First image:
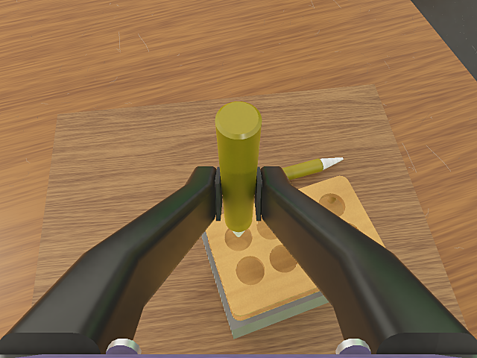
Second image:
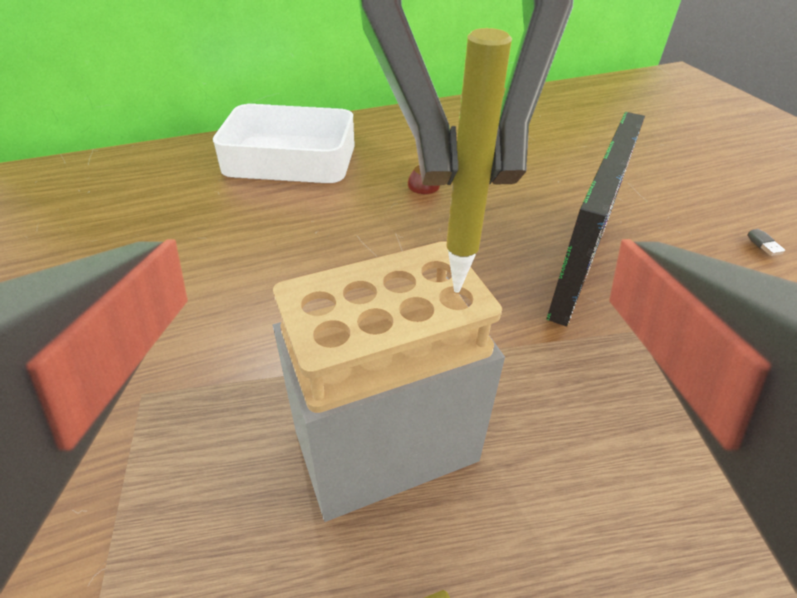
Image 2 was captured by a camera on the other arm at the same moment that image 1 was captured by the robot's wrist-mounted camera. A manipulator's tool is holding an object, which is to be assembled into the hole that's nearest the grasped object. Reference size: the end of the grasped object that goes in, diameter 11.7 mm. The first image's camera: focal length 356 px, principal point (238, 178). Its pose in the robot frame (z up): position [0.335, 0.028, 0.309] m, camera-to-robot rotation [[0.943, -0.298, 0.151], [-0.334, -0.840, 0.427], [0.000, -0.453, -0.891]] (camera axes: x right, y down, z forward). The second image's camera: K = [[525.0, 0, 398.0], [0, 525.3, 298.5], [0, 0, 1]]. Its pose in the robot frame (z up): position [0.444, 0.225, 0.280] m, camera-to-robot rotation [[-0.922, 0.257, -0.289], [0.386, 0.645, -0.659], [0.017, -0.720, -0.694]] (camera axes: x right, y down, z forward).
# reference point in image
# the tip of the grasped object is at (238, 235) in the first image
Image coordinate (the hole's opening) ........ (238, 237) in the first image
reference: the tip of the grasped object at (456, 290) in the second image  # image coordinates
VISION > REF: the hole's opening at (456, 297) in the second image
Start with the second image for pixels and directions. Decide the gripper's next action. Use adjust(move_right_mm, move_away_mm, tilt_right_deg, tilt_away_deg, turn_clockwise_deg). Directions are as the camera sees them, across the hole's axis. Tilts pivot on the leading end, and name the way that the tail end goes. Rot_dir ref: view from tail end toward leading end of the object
adjust(0.1, 0.0, 0, 0, 0)
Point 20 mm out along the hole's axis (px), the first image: (238, 225)
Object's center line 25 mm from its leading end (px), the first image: (238, 218)
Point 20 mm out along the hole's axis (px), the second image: (460, 262)
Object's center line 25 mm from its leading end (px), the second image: (462, 244)
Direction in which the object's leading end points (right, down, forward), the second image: [-0.02, 0.72, 0.69]
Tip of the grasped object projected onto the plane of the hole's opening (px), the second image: (455, 297)
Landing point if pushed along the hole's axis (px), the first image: (238, 237)
